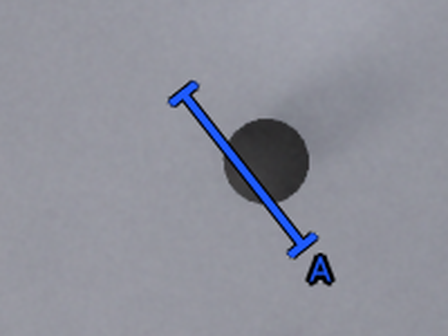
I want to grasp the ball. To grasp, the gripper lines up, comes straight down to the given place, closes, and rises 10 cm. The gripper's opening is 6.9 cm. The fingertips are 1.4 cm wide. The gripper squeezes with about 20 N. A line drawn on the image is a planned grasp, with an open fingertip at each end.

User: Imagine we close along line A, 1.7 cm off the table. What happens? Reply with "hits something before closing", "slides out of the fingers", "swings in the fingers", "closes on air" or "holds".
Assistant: holds
